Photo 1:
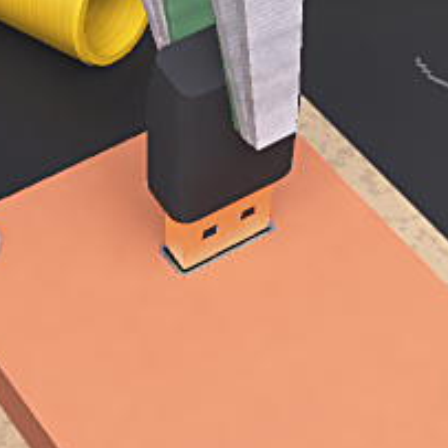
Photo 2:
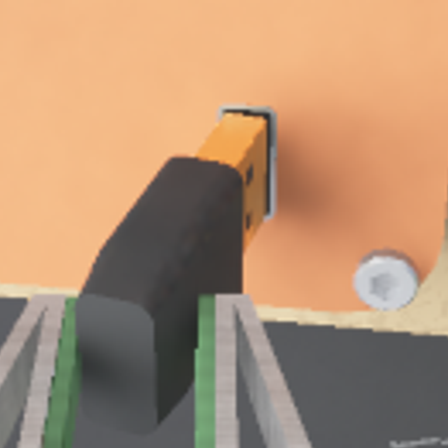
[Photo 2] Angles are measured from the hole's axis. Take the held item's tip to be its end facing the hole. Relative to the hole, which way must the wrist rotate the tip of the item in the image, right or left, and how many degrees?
Left, 11 degrees
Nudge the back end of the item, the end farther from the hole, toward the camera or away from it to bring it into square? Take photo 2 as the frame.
Toward the camera
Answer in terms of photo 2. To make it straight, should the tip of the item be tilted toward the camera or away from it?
The tip should be tilted 2° away from the camera.
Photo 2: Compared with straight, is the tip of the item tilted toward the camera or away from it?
The tip is tilted 2° toward the camera.
